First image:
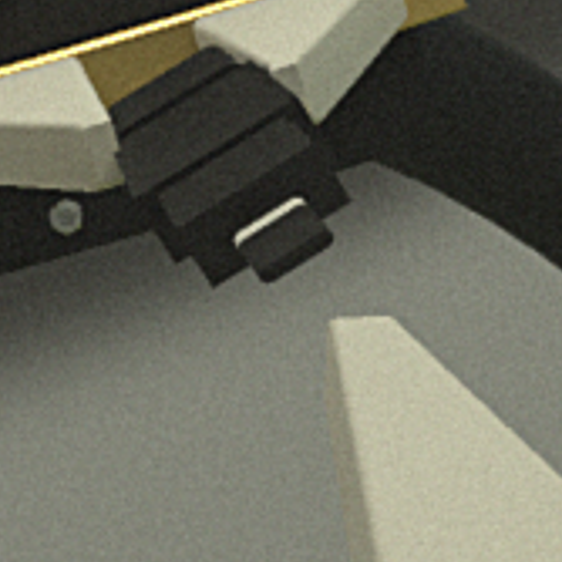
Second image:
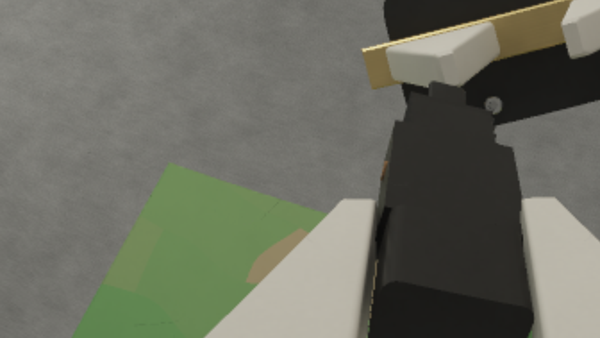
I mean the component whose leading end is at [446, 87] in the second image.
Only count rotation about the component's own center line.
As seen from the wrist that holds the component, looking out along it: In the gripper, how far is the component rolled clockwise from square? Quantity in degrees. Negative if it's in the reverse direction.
15.1

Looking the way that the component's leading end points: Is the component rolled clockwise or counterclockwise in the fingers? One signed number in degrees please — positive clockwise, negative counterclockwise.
15.1

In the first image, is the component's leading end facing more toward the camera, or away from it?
Toward

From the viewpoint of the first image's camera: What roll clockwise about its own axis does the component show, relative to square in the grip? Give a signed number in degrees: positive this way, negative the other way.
-15.1
